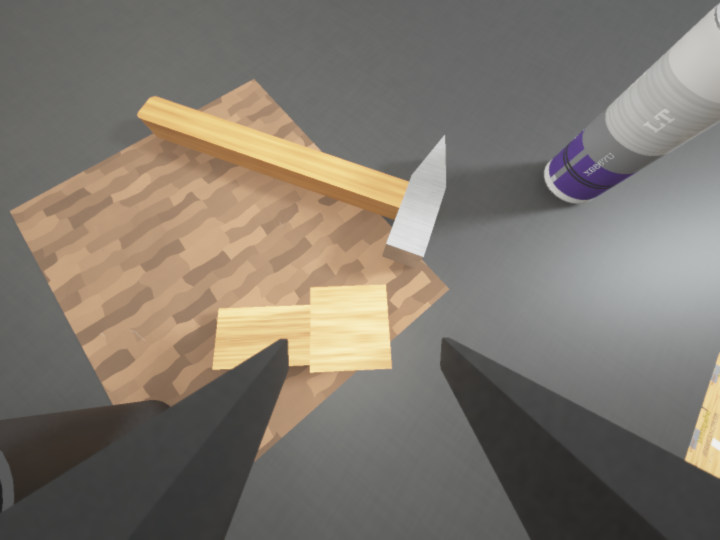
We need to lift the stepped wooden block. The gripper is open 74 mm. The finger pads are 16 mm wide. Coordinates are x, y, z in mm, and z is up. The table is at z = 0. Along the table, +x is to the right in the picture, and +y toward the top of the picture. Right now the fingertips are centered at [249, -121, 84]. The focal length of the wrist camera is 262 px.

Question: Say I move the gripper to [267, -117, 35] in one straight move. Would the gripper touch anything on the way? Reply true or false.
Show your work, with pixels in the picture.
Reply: Path of the gripper's tip: [365, 352] to [388, 345]
Height above the table: 84 mm to 35 mm
After 25 mm, a finger hits the stepped wooden block at [312, 336].
Answer: true
